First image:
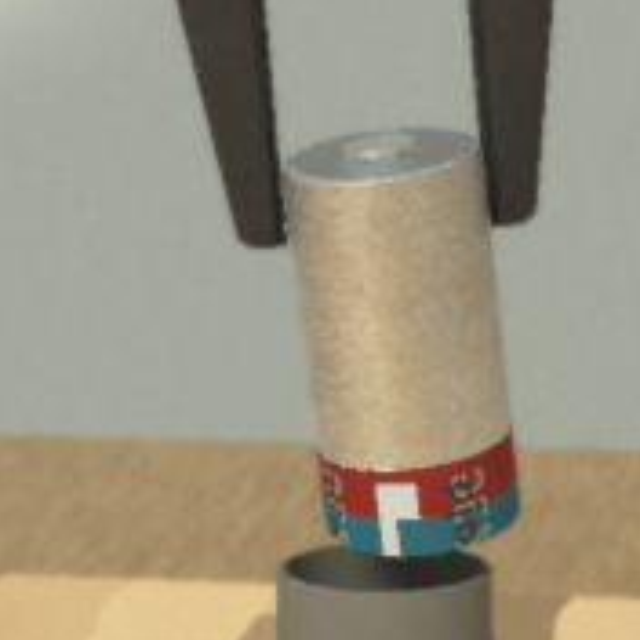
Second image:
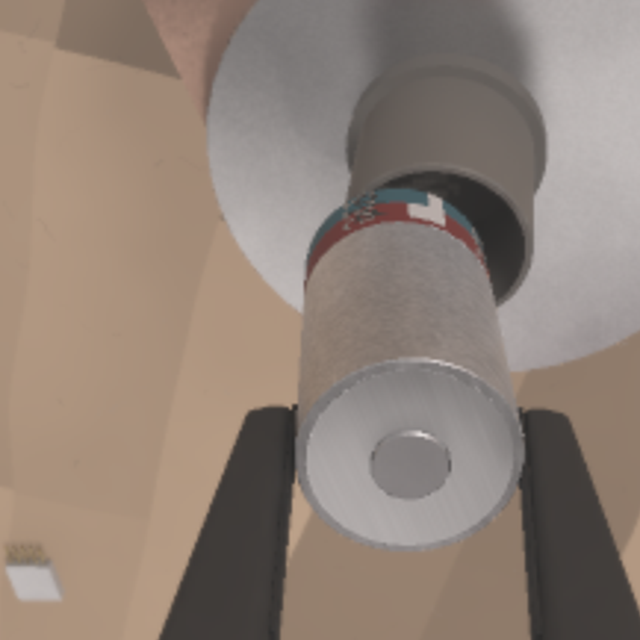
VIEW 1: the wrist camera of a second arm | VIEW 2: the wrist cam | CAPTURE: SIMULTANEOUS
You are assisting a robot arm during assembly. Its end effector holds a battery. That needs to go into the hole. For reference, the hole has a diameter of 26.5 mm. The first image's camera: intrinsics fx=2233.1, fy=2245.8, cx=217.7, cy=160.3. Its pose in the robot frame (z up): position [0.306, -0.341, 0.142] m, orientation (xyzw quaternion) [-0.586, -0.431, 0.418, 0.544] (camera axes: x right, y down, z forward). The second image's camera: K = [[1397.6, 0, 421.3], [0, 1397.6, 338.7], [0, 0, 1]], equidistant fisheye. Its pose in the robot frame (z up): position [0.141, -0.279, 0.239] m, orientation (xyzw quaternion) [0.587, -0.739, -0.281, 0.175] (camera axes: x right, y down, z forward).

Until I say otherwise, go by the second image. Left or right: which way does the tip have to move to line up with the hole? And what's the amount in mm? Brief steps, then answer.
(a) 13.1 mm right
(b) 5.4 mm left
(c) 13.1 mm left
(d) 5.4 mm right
Tip at (395, 271), hole at (435, 247)
Gap along the axis ≈ 6.6 mm
Pushed straight in, it lands at (399, 245)
Its miss has a component of 36.4 px left
Scale that way ≈ 6.79 px/mm
Offset = 36.4 / 6.79 = 5.4 mm
Final answer: d
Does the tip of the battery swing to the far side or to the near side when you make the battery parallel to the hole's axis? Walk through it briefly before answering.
If it were straight, the battery would be seen about 36° from end-on
It's seen about 25° from end-on
Its rear end leans 36 - 25 = 11° to the near side, so its tip points to the far side
Final answer: Near side
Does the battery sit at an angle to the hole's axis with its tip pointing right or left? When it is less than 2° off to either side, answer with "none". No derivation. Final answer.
Left
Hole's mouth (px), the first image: (383, 566)
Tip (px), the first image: (423, 516)
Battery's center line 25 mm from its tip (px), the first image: (402, 338)
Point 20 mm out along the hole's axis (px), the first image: (381, 416)
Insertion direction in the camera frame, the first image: [0.02, 1.00, 0.06]
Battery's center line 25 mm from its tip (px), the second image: (401, 354)
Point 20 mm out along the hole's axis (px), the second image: (426, 331)
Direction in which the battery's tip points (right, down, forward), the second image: [-0.05, -0.47, 0.88]
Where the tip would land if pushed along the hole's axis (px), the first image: (423, 565)
